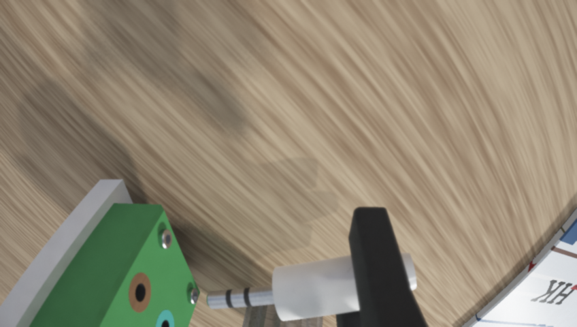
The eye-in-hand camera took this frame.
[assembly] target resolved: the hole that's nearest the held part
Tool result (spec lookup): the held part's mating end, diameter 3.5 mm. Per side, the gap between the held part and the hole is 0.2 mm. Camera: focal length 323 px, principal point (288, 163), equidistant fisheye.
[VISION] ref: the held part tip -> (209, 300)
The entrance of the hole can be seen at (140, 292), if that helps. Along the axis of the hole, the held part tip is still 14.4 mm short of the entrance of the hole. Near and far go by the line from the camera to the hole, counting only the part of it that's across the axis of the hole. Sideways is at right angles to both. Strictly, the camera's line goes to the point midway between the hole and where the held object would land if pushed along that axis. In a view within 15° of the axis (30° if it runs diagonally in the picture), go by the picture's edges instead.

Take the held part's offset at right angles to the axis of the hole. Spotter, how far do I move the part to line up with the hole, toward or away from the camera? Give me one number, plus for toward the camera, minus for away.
+2 mm
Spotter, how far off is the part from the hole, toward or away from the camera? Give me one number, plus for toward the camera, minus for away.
-2 mm
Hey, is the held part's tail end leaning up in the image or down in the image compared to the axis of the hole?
Up
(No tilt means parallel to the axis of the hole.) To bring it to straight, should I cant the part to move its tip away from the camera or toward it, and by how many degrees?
Tip toward the camera, 6°
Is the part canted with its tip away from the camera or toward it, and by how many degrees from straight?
Tip away from the camera, 6°
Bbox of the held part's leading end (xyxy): [206, 294, 212, 306]
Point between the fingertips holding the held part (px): (356, 254)
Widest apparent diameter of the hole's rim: 19 px
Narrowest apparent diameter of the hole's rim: 10 px
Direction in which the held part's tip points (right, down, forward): [-0.97, 0.21, 0.16]
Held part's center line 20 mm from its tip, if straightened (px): (316, 306)
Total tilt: 10 deg
